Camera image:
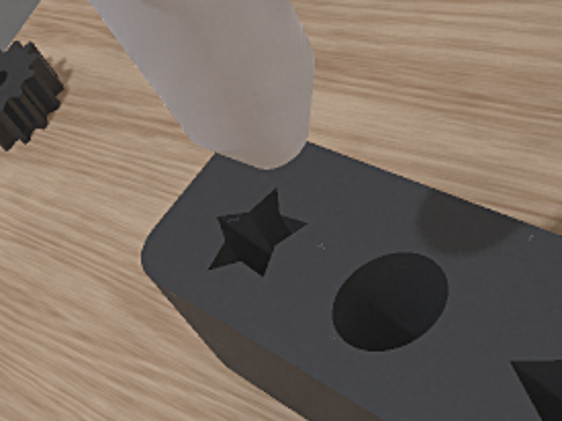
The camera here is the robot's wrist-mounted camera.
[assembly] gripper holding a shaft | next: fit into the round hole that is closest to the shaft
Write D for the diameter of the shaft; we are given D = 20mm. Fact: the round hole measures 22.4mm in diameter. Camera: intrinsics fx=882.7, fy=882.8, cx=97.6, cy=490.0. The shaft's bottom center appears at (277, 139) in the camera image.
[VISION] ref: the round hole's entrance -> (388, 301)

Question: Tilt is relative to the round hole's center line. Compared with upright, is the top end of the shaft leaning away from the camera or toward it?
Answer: toward

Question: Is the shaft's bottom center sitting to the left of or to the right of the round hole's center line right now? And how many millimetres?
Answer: 3.8 mm left

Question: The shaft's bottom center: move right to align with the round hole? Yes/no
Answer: Yes

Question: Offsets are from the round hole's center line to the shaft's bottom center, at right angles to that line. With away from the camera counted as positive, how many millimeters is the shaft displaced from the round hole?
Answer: -2.1 mm

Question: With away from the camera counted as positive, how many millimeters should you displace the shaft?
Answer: 2.1 mm
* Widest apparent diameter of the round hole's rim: 123 px
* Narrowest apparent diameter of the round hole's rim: 91 px
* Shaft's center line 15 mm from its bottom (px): (236, 73)
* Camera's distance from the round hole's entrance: 18.5 cm
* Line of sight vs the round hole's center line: 37°
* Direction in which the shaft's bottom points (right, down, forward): [0.53, 0.29, 0.80]
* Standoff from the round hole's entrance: 51.4 mm
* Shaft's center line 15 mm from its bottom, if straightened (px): (237, 66)
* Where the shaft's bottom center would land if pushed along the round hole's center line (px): (373, 318)
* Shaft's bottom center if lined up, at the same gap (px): (295, 117)
